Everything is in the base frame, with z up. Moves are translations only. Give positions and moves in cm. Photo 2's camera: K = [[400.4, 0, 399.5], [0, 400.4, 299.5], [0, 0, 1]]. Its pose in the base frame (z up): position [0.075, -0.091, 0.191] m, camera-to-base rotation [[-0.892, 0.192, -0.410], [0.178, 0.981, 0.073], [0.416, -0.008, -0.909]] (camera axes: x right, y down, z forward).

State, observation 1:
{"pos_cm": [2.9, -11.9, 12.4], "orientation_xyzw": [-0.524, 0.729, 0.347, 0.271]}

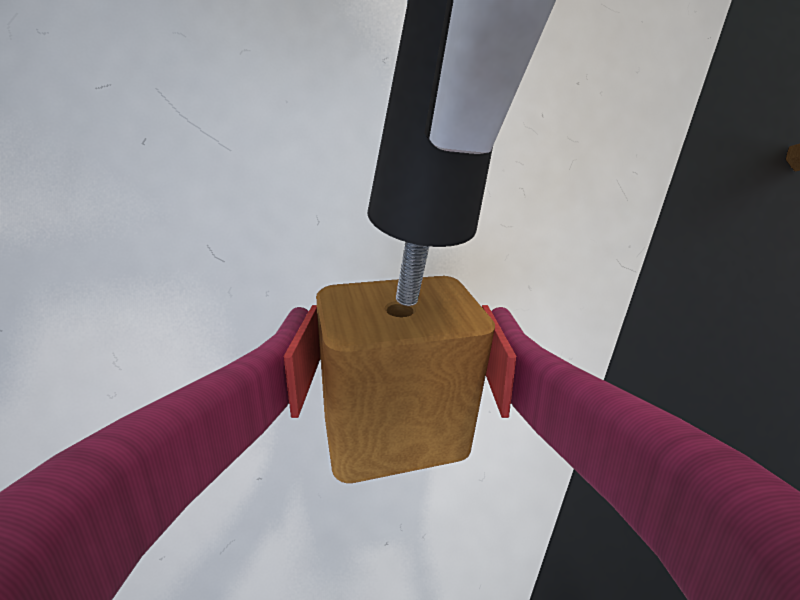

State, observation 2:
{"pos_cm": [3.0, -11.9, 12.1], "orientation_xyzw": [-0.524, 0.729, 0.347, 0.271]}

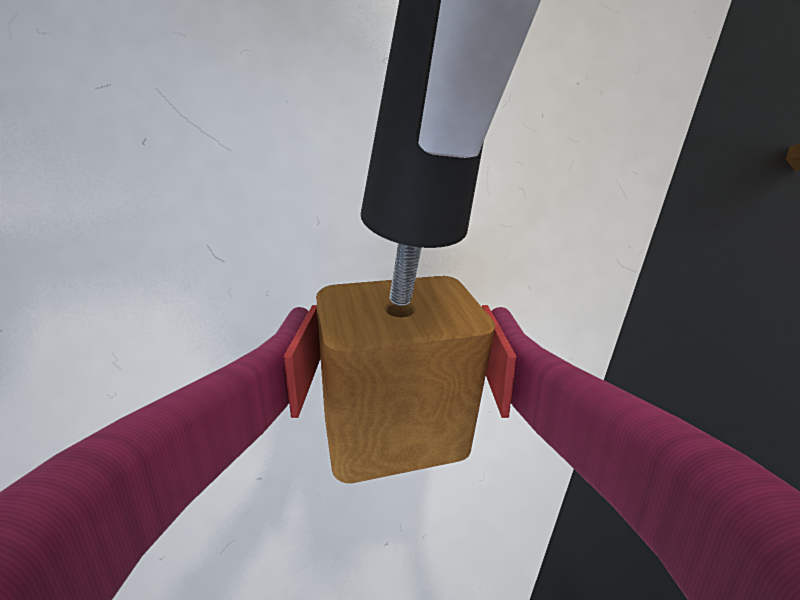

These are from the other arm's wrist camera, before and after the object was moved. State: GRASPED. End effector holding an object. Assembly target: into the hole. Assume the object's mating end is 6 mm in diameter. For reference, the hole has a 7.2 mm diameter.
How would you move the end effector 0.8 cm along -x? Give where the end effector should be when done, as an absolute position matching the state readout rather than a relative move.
[2.2, -11.9, 12.1]
